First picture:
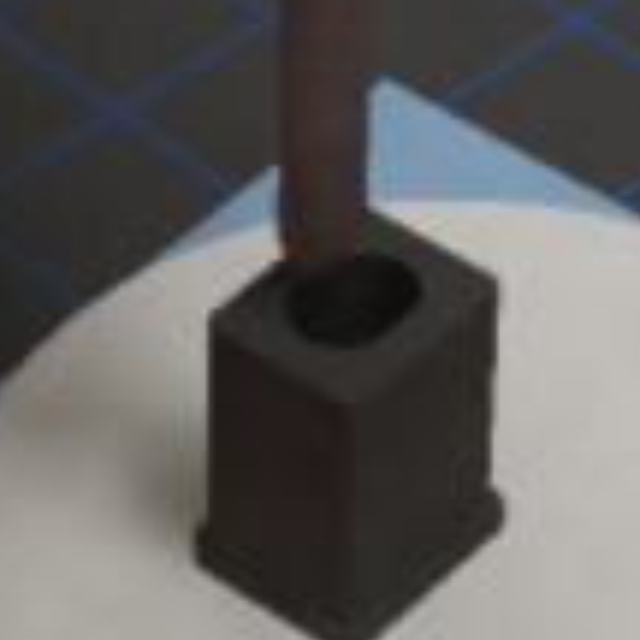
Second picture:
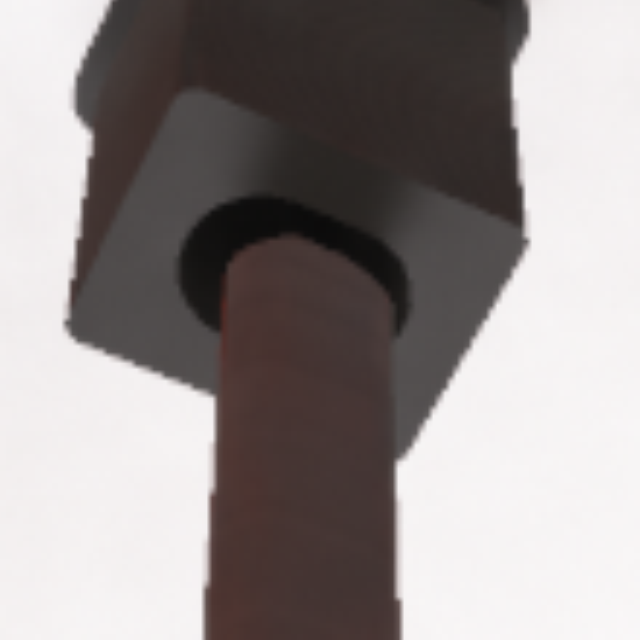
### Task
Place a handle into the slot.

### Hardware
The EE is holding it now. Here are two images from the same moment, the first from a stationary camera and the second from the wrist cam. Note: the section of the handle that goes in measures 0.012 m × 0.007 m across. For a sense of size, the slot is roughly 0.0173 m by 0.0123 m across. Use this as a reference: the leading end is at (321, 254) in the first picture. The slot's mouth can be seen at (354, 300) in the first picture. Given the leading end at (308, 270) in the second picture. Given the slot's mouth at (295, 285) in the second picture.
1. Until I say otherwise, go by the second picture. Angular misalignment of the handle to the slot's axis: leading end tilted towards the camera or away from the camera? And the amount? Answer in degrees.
0°

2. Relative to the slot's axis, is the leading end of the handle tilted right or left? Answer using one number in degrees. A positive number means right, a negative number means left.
0

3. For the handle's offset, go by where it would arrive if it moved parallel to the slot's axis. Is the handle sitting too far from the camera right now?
No

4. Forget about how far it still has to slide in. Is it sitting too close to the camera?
Yes
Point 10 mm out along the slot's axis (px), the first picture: (356, 235)
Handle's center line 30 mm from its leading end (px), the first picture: (325, 51)
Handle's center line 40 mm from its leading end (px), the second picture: (303, 606)
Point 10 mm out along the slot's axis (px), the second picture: (293, 357)
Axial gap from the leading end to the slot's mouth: 5.3 mm
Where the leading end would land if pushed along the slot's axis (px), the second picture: (309, 233)
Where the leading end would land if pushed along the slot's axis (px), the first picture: (320, 288)

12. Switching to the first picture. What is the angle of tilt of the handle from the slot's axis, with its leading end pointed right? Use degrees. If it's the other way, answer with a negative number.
0
